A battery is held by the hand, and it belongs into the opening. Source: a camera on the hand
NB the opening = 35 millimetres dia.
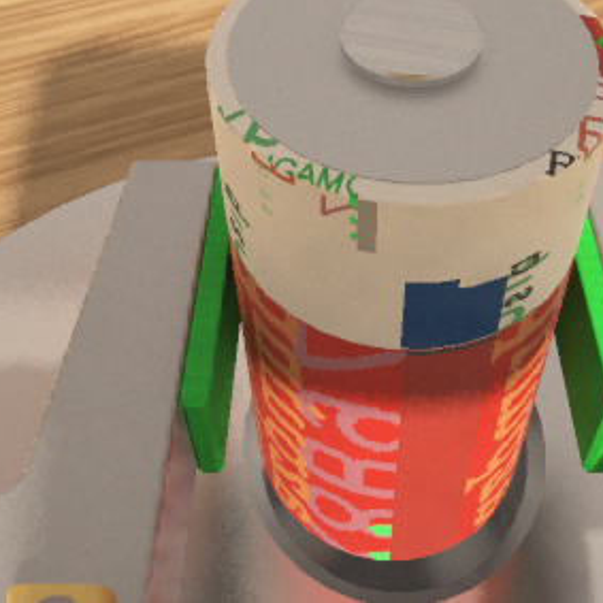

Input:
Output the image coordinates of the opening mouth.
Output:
(393, 431)
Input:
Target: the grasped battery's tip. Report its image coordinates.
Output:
(387, 415)
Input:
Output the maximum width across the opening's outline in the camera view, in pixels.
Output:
278
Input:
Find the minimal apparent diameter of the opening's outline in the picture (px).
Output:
265
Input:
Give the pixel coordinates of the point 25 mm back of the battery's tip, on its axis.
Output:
(394, 300)
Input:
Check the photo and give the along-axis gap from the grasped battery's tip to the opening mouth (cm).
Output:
0.40
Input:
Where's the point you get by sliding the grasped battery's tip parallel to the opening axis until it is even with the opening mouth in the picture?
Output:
(387, 430)
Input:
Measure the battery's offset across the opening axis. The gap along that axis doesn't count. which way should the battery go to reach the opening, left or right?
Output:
right
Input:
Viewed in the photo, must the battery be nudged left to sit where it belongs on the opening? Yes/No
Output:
No
